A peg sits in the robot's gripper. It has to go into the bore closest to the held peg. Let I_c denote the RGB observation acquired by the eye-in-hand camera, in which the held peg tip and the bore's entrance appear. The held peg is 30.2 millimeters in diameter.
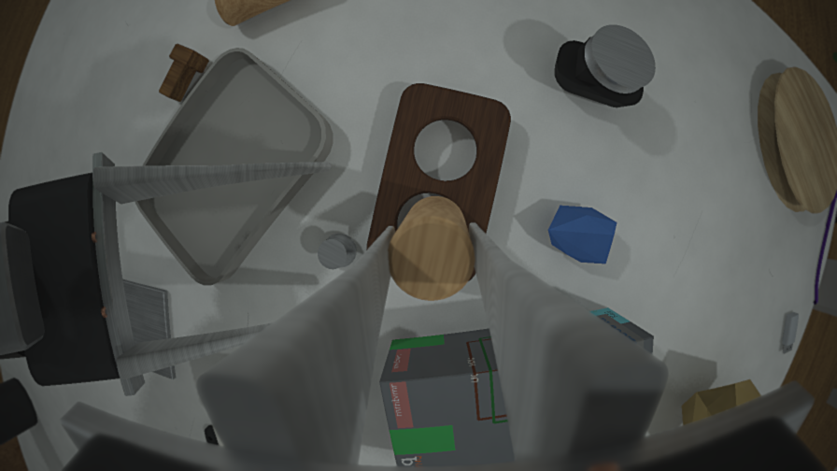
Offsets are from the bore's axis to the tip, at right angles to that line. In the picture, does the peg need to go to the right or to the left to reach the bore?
It needs to go to the left.
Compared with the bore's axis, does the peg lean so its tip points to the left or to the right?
right
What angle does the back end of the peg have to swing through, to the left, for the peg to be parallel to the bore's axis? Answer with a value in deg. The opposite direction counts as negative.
-2
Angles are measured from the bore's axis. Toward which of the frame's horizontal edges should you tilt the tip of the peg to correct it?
Toward the bottom edge
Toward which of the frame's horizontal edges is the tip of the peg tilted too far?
Toward the top edge
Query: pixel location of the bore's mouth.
(428, 225)
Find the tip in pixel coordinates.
(435, 224)
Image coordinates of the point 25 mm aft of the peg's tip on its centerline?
(434, 235)
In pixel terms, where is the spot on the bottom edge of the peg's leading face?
(435, 249)
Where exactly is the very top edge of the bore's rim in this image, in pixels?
(428, 192)
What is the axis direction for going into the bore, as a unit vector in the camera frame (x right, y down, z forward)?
[0.04, -0.09, 1.00]
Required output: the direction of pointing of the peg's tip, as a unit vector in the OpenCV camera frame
[0.07, -0.21, 0.97]
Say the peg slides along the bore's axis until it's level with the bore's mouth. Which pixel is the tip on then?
(435, 224)
